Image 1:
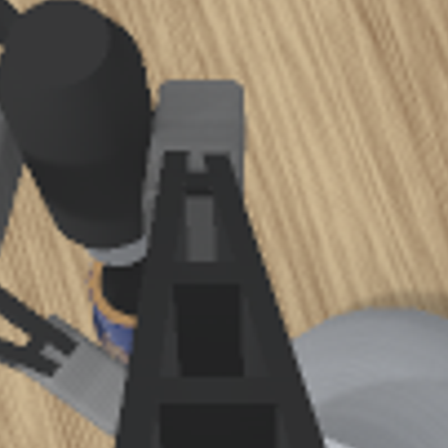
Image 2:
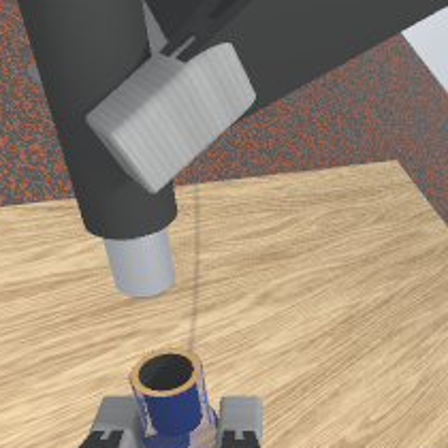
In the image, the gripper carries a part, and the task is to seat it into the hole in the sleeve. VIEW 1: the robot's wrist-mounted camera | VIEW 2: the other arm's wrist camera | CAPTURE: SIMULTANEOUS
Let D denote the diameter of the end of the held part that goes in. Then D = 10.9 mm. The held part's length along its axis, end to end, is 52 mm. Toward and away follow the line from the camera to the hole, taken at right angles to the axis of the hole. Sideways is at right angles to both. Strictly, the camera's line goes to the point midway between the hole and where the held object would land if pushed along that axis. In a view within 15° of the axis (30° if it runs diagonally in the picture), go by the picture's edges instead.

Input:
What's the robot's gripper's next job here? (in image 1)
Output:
It's lined up and straight, so guide it straight in.
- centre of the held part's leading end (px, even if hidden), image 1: [121, 231]
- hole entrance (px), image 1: [138, 279]
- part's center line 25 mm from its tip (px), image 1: [96, 155]
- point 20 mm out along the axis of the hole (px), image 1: [122, 232]
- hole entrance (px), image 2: [166, 371]
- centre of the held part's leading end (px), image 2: [147, 286]
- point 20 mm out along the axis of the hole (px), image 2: [147, 291]
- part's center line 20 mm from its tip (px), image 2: [122, 180]
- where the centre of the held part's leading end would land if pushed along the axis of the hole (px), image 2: [167, 371]
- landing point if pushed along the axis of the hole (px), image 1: [138, 280]
